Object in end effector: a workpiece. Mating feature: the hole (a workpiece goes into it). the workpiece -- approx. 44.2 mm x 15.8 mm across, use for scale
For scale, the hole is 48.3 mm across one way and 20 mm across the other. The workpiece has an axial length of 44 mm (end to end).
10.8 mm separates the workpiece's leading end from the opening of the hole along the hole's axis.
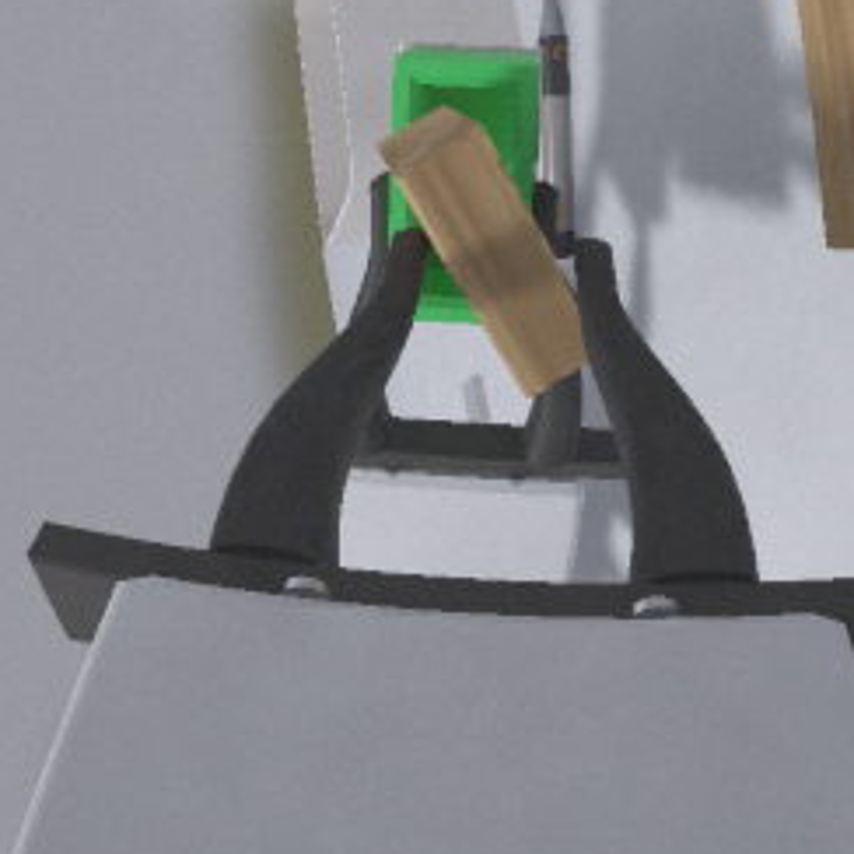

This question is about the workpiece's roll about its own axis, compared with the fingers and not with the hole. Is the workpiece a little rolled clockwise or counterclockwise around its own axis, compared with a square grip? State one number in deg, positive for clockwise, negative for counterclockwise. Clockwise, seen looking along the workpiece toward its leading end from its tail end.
-32
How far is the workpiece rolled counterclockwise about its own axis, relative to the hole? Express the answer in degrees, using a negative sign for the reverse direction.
31
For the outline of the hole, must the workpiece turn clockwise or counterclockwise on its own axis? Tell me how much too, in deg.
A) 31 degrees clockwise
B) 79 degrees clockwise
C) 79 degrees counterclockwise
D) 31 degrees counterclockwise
A
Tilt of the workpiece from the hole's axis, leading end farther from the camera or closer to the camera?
farther
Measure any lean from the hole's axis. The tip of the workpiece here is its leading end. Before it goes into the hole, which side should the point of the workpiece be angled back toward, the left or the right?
It should be angled back toward the right.
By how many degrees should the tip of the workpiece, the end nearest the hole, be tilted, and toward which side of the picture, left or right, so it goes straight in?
12° to the right
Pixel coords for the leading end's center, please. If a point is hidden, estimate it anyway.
(461,216)
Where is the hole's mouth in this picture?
(460,197)
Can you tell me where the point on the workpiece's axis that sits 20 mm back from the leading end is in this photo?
(479,237)
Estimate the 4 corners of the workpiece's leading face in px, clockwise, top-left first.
(380,145), (440,111), (537,282), (481,316)
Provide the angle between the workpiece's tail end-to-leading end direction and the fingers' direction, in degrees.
23
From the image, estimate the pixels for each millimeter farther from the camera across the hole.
4.4
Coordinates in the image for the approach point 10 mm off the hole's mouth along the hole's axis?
(457,210)
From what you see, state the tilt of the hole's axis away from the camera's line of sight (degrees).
16
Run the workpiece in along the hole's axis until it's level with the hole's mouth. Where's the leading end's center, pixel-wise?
(464,202)
